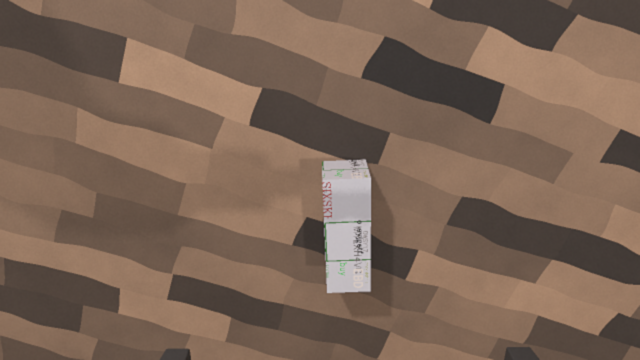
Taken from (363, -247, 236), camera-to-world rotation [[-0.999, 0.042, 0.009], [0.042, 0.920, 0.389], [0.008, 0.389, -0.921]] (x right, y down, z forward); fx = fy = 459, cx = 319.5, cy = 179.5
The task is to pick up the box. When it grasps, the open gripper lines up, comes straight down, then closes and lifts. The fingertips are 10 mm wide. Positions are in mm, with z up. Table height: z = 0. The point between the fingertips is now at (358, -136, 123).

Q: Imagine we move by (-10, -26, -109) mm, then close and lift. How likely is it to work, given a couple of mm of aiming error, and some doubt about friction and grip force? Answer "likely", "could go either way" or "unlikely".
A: could go either way
